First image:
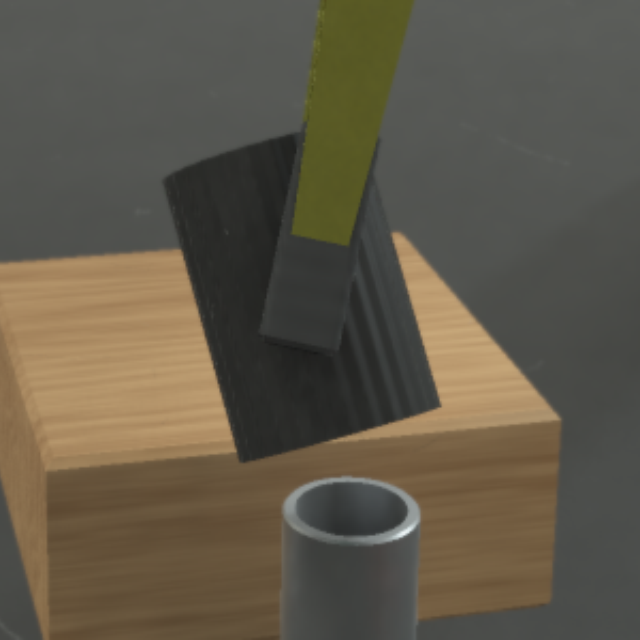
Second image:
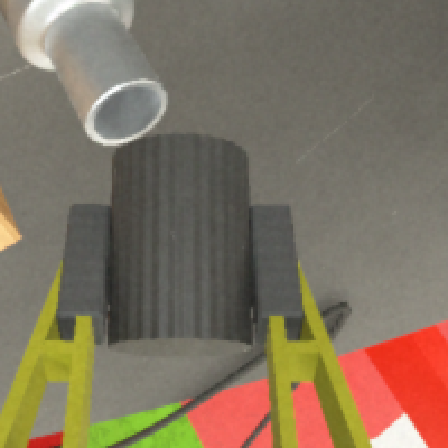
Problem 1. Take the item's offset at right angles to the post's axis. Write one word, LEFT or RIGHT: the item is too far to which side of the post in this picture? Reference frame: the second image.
RIGHT
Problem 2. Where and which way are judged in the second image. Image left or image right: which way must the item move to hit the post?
Image left
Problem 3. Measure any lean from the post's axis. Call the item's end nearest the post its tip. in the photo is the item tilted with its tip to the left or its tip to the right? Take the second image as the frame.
right
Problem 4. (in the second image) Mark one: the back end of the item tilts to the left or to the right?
left
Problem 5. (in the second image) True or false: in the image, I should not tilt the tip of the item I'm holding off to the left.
False
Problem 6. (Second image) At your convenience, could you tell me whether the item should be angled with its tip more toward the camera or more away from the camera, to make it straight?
Away
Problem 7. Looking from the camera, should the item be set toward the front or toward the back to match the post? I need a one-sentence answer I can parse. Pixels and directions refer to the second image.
It should be set toward the front.
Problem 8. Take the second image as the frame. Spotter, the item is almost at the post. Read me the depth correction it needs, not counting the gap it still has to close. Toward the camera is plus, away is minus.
+3 mm
